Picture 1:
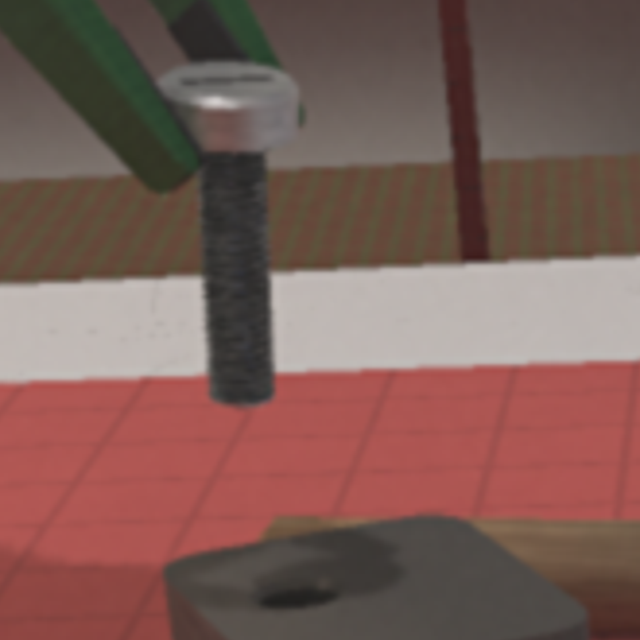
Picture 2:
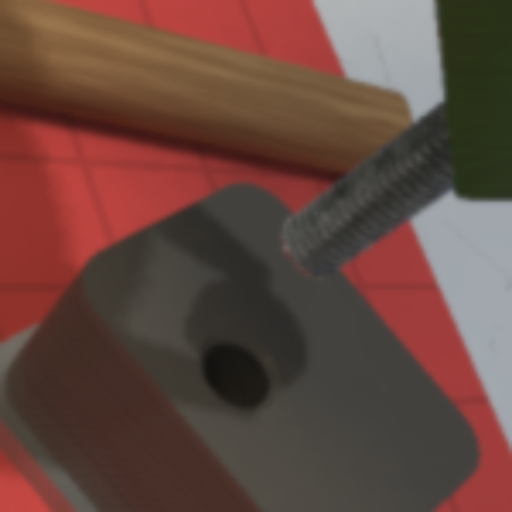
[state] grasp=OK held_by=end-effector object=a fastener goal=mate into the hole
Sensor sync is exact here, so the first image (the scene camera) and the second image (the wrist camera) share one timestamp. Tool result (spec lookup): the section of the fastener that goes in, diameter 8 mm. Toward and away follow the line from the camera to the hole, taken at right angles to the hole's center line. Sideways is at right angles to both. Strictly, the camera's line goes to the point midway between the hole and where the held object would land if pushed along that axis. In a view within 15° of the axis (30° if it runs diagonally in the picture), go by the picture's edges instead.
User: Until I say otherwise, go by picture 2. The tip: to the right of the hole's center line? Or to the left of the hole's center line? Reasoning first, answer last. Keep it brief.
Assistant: Tip at (307, 248), hole at (240, 370)
Gap along the axis ≈ 23.6 mm
Pushed straight in, it lands at (207, 357)
Its miss has a component of 33.9 px to the left
Scale that way ≈ 8.16 px/mm
Offset = 33.9 / 8.16 = 4.2 mm
Final answer: Left
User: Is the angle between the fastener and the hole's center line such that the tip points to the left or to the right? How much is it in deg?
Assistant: 8° left
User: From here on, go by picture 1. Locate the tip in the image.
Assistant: (242, 396)
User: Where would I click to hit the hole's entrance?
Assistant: (298, 593)
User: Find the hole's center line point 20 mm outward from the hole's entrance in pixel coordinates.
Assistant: (279, 430)
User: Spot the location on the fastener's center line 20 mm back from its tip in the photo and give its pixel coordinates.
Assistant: (234, 230)
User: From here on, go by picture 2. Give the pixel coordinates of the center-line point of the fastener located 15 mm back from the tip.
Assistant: (397, 182)
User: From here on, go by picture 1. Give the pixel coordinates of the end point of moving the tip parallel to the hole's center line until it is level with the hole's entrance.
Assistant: (265, 588)
